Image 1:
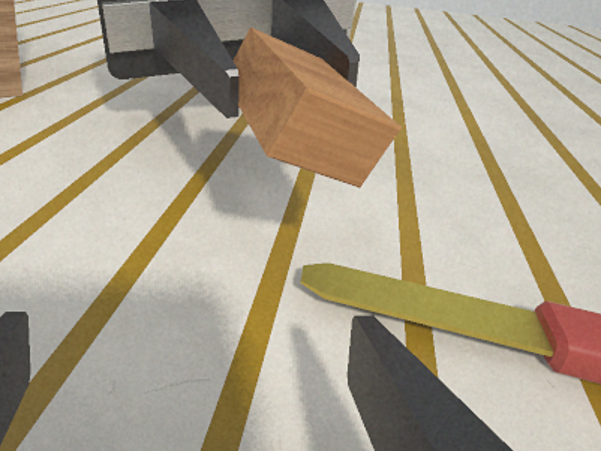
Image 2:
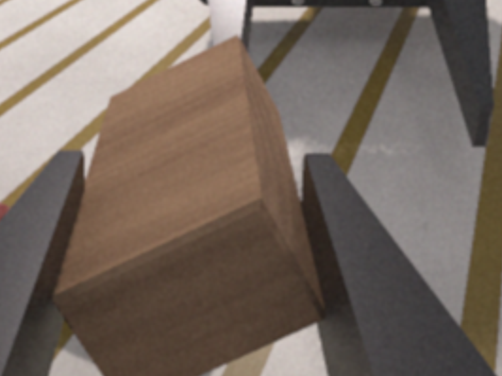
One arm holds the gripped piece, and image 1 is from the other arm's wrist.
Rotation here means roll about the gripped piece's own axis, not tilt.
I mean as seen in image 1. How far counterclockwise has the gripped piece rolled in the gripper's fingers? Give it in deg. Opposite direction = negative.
-29

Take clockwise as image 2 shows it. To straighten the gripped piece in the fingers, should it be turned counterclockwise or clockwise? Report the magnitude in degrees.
Clockwise, 29°

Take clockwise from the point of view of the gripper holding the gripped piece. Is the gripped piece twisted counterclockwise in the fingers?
Yes

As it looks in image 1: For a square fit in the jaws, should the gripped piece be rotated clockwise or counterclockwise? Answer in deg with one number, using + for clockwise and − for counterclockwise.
-29
